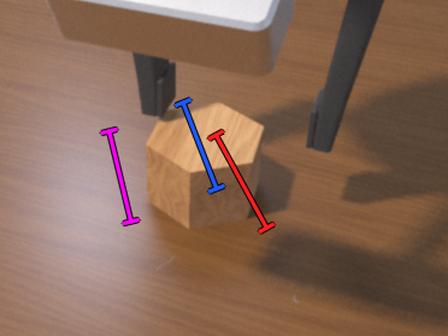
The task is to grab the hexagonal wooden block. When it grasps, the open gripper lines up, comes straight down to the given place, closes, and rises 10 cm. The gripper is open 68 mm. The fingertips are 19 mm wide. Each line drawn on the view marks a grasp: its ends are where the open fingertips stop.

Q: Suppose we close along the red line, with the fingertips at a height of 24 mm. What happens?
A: A finger hits the hexagonal wooden block on the way in.
